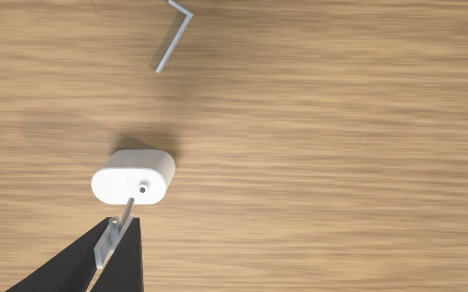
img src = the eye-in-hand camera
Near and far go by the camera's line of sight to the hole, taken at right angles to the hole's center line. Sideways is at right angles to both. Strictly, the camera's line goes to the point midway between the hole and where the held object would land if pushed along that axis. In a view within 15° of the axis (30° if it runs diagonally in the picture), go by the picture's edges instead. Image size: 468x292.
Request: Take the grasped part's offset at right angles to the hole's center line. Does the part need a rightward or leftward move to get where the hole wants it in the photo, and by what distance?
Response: Rightward, 2.0 mm

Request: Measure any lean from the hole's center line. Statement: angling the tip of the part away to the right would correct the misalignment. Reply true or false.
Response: true

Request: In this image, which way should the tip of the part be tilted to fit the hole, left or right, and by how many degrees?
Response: Right, 7 degrees

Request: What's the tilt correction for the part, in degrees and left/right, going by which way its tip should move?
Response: 7° right
